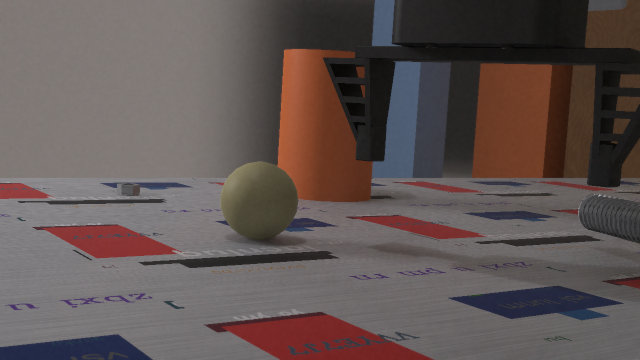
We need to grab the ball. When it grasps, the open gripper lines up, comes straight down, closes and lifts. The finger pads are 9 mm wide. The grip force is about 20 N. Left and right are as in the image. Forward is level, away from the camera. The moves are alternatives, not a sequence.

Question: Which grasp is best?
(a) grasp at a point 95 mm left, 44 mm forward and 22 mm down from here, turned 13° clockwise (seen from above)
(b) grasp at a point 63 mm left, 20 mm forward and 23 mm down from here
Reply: (a)
